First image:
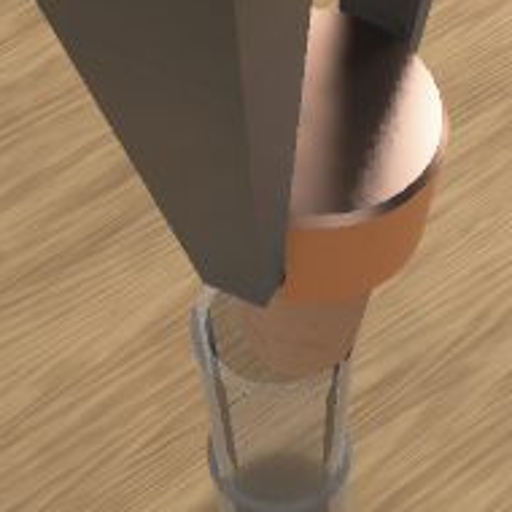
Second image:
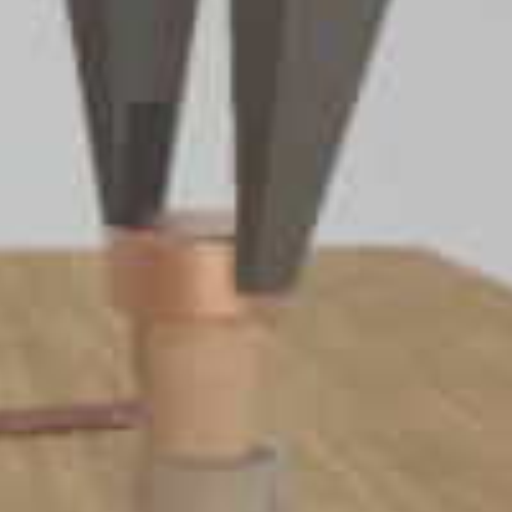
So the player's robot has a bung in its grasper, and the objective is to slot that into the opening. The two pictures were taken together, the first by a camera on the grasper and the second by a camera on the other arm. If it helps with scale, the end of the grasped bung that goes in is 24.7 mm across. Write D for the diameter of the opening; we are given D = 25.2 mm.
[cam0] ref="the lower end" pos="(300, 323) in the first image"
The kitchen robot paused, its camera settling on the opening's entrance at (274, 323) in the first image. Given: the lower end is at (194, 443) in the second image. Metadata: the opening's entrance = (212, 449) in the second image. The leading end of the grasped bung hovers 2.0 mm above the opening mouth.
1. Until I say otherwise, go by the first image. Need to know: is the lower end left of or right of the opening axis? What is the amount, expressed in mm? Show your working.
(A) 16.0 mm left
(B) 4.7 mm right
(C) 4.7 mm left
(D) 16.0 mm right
Lower end at (300, 323), opening at (274, 323)
Gap along the axis ≈ 2.0 mm
Pushed straight in, it lands at (300, 330)
Its miss has a component of 26.1 px right
Scale that way ≈ 5.5 px/mm
Offset = 26.1 / 5.5 = 4.7 mm
Answer: B

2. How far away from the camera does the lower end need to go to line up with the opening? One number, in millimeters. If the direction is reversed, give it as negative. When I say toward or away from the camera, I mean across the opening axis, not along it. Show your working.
The first image: lower end at (300, 323), opening at (274, 323)
The second image: lower end at (194, 443), opening at (212, 449)
Let g be the gap along the axis, d the offset away from the first image's camera, and s the offset to the right in the first image
s ≈ 4.7 mm
In the first image it looks -0.1 mm out along the axis: 0.59 g + 0.81 d - 0.02 s = -0.1
In the second image it looks 0.9 mm out along the axis: 0.96 g - 0.11 d - 0.25 s = 0.9
Solving: g = 2.0 mm, d = -1.5 mm
Answer: 1.5

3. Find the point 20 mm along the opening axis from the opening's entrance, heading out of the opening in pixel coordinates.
(270, 245)

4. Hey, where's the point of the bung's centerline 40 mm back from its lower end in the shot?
(311, 138)

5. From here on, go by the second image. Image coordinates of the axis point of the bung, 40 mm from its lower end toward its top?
(197, 246)

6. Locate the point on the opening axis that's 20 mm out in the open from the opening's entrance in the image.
(216, 352)

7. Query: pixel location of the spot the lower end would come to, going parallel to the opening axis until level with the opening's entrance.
(194, 453)

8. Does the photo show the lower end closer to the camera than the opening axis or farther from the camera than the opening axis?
Closer

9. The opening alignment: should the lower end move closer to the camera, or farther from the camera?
Farther
